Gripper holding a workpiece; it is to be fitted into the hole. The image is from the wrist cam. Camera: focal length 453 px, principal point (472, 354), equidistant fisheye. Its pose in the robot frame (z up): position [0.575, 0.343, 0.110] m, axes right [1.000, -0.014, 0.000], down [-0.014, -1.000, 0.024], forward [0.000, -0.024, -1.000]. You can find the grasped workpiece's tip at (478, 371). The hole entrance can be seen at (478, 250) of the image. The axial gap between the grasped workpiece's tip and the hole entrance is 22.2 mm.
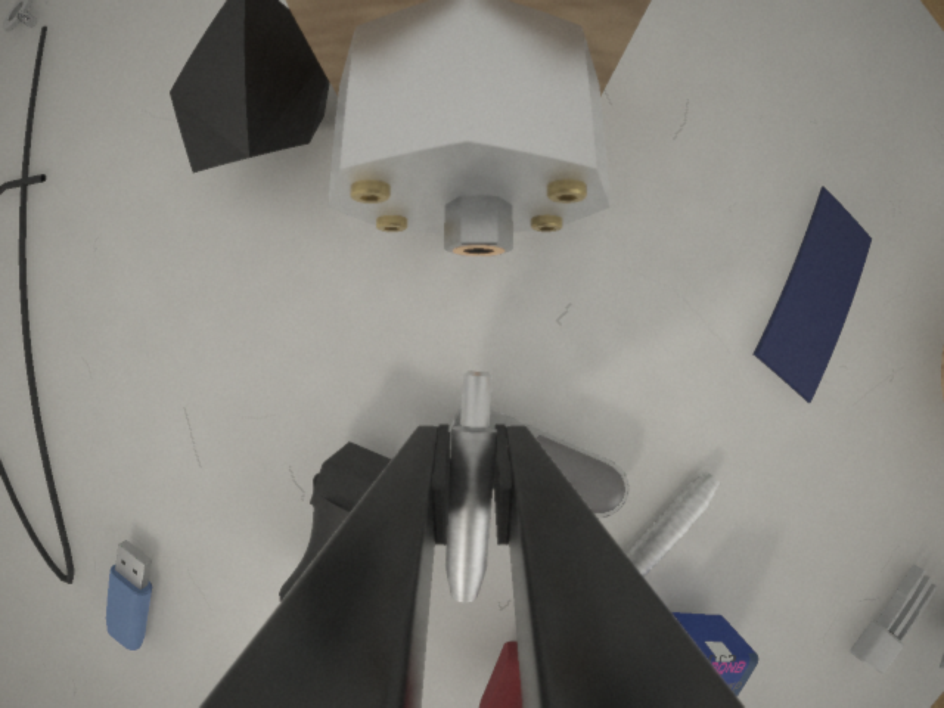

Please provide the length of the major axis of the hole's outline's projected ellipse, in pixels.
32 px

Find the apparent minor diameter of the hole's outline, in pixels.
6 px

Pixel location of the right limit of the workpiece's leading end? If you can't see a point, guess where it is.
(488, 371)

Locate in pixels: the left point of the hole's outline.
(462, 251)

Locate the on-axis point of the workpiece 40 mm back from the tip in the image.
(465, 567)

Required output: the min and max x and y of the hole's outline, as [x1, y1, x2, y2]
[463, 247, 494, 254]

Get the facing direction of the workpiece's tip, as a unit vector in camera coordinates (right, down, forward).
[0.06, -1.00, 0.01]

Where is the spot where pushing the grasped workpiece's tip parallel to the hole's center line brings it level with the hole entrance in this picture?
(478, 253)

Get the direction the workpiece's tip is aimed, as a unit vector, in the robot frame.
[0.07, 1.00, -0.03]

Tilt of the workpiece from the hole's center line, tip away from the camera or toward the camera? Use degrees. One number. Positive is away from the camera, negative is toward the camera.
2

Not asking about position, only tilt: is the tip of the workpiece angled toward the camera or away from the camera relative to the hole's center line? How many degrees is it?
Away, 2 degrees

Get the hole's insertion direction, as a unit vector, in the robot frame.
[0.01, 1.00, 0.00]

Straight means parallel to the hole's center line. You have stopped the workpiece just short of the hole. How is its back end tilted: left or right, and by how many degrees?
Left, 3°

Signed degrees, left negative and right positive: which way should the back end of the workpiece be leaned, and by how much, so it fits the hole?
+3°

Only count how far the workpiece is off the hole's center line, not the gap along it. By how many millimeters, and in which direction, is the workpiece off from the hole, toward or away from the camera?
2.5 mm away from the camera

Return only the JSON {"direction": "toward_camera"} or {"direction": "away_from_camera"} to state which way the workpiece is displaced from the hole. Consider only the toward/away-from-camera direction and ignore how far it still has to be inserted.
{"direction": "away_from_camera"}
